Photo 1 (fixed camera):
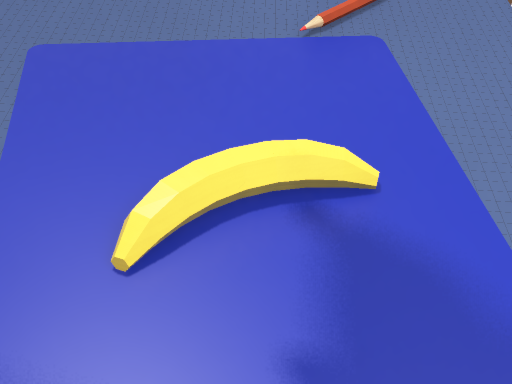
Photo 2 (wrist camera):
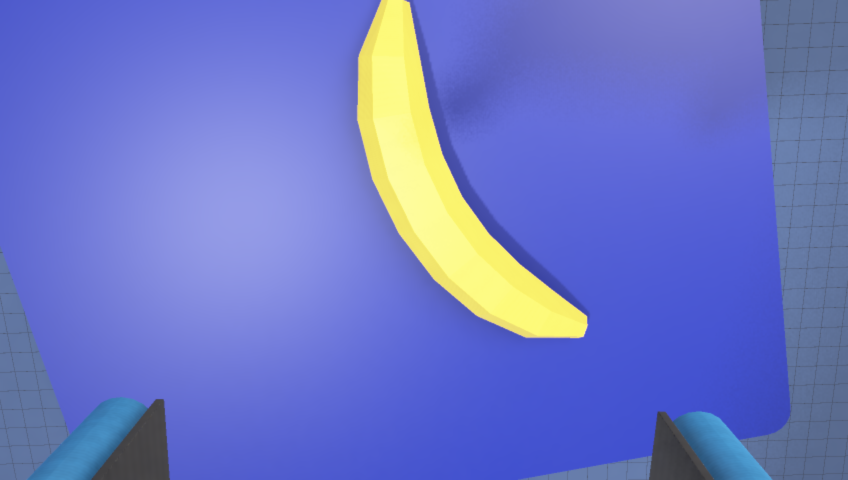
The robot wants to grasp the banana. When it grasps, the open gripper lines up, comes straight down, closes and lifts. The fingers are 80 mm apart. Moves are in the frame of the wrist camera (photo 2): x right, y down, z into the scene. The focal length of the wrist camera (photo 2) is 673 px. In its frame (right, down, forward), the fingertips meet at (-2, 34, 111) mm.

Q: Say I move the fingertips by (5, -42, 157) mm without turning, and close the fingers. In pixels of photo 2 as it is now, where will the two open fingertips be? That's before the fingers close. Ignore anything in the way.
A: (331, 217) and (531, 222)

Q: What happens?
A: It slips out of the fingers as they lift.

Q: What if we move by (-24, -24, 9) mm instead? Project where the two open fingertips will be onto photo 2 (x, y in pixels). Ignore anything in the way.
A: (49, 288) and (499, 300)

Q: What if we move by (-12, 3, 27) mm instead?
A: (156, 417) and (547, 426)
